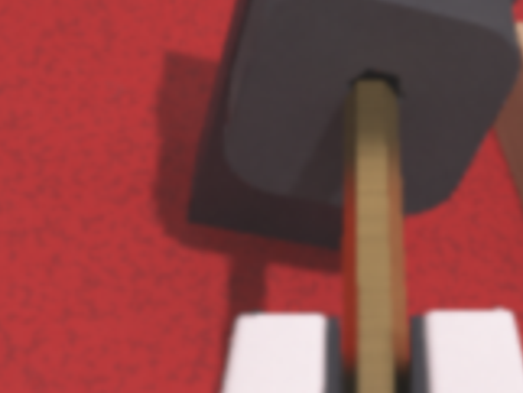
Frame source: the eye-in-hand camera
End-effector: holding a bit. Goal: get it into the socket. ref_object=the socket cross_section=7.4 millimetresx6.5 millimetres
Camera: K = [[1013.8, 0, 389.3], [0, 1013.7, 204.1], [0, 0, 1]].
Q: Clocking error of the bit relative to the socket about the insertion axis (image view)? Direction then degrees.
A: CCW 18 deg

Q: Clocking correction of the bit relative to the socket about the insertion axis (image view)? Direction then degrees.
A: CW 18 deg
